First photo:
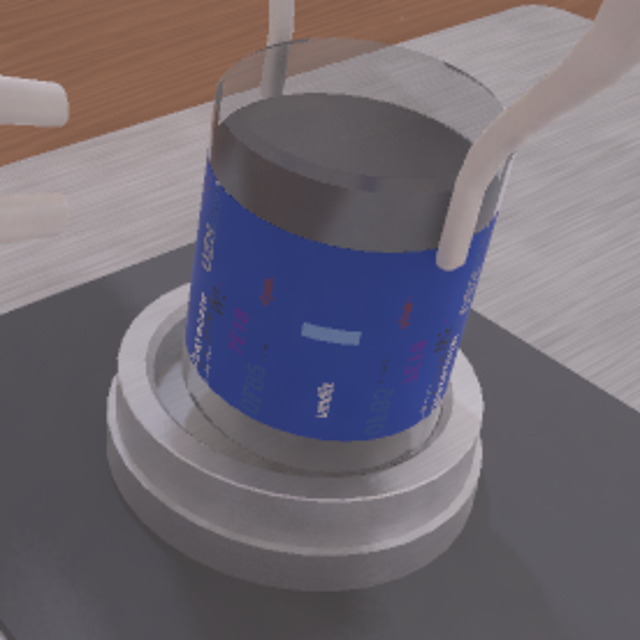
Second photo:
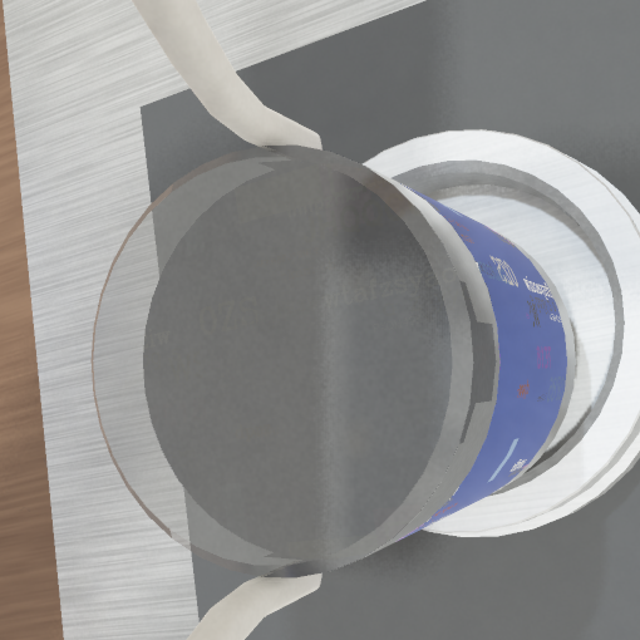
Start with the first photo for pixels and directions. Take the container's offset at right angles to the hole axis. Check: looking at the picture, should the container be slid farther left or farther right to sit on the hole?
Farther left
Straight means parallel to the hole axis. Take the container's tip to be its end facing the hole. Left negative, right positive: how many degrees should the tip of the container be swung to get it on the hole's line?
3°
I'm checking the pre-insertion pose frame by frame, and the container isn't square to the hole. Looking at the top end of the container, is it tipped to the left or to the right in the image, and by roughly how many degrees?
To the right, about 3°
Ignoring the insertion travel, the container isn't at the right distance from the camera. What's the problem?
It's too close to the camera.
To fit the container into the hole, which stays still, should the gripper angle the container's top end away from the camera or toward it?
Angle the top end 4 degrees away from the camera.
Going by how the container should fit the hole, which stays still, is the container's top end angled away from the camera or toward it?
The top end is angled 4 degrees toward the camera.
